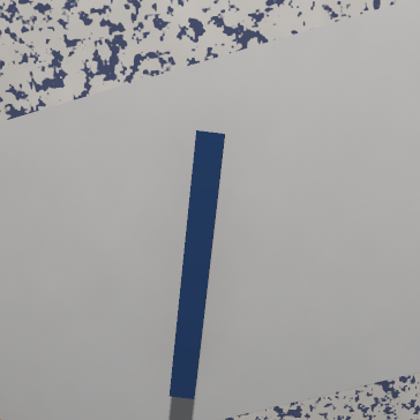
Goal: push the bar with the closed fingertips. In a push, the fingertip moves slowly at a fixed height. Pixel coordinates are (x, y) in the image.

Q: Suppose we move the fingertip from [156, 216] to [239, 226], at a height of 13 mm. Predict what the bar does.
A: It slides, and turns clockwise by about 25° (seen from above).
